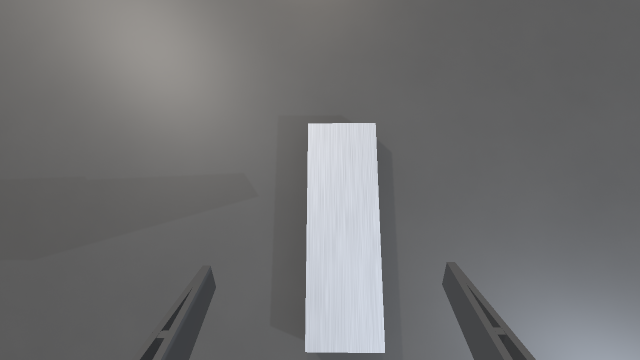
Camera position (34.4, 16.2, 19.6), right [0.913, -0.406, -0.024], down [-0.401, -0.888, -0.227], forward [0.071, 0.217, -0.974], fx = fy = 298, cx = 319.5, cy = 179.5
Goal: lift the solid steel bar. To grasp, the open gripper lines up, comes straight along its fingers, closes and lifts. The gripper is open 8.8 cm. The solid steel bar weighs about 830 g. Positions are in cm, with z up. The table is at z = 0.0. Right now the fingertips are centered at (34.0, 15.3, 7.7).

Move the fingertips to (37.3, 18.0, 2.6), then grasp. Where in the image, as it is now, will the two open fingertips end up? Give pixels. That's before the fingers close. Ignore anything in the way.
(285, 200) and (438, 197)

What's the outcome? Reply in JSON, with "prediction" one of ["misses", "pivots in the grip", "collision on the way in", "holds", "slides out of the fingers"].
{"prediction": "misses"}

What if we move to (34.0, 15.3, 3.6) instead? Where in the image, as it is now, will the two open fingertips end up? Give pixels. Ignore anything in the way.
(243, 269) and (413, 267)

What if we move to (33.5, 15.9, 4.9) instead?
(222, 264) and (406, 261)
